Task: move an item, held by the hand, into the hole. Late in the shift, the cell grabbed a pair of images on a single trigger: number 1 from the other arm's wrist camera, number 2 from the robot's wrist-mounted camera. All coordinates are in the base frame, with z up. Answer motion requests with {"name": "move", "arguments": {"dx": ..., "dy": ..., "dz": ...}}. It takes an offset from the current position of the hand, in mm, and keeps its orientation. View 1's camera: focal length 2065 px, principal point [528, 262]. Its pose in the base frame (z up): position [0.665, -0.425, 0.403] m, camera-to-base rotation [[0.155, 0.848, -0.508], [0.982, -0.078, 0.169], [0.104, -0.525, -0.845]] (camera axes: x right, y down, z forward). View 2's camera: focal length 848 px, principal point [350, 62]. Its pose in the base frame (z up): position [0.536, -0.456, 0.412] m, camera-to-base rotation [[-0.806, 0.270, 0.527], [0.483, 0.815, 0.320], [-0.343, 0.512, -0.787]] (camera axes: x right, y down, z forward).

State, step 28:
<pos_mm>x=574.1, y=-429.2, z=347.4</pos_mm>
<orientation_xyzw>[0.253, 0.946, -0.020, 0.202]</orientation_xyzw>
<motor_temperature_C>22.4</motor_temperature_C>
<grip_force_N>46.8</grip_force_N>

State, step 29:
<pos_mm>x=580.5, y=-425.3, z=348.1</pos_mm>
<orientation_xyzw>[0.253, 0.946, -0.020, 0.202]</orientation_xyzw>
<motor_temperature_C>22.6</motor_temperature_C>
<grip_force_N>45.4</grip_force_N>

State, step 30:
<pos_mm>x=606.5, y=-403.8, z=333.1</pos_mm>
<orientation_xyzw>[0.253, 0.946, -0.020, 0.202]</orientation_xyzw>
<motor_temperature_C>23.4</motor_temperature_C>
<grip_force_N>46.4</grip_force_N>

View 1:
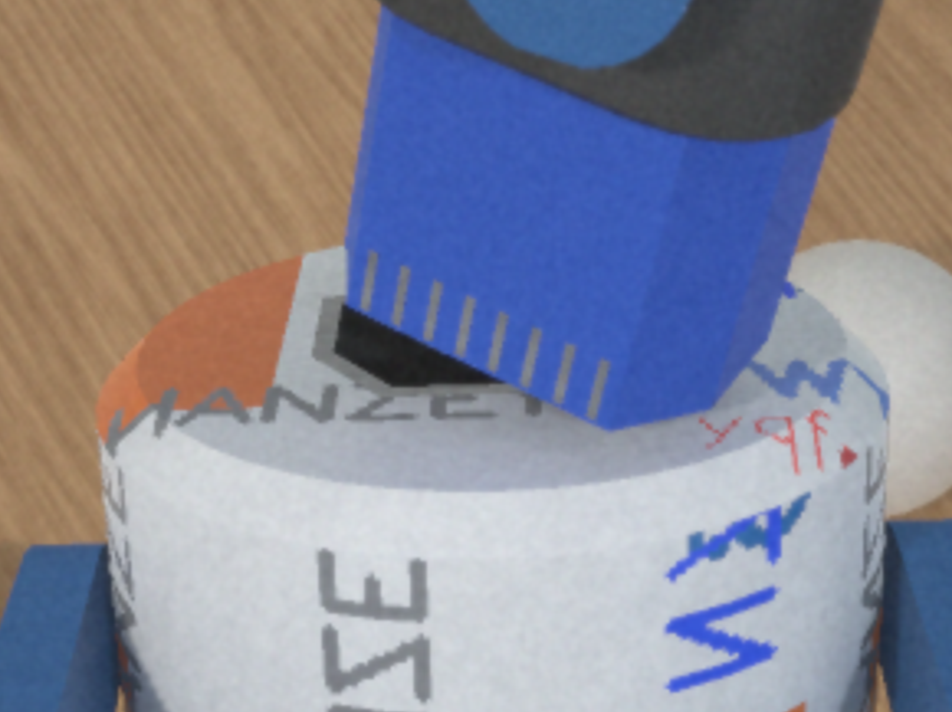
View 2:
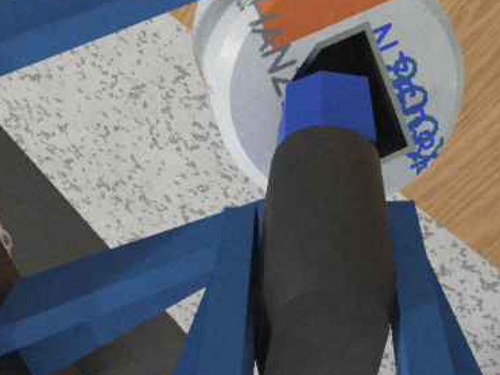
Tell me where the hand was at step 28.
x=574.1, y=-429.2, z=347.4
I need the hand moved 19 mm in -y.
{"name": "move", "arguments": {"dx": 0.0, "dy": -19.0, "dz": 0.0}}
